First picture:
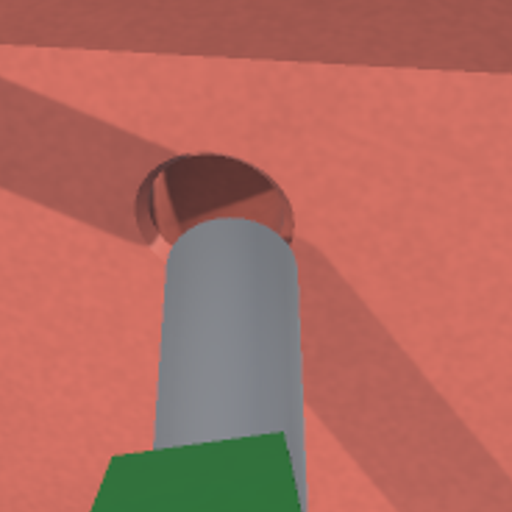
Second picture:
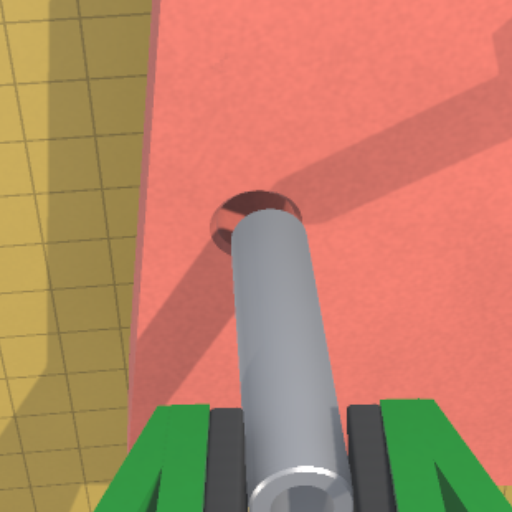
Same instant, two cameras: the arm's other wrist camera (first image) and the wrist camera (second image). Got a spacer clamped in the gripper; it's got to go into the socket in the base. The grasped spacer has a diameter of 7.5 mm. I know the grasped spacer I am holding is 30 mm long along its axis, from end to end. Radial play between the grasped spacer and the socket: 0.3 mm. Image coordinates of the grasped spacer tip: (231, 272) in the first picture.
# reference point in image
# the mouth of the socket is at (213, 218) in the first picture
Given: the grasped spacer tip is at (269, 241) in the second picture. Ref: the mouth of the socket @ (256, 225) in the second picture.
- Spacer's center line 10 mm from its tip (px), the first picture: (229, 395)
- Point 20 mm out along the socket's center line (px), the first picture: (154, 480)
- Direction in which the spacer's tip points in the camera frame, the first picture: [0.07, -0.40, 0.91]
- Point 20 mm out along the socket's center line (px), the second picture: (278, 395)
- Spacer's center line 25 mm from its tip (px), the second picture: (295, 451)
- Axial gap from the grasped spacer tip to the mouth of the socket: 3.7 mm
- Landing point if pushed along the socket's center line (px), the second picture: (265, 214)
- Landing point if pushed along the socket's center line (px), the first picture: (240, 230)
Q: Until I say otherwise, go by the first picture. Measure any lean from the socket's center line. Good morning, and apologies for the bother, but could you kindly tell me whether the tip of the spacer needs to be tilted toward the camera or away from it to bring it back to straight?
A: Toward
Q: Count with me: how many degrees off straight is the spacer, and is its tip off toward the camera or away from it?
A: 4 degrees, away from the camera.
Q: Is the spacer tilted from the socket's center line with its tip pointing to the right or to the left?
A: Left
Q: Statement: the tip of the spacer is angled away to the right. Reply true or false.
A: false
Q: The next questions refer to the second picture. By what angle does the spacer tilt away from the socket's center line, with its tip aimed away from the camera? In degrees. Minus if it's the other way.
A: 8
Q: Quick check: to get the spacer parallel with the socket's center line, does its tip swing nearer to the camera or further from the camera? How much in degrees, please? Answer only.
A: Nearer, 8°
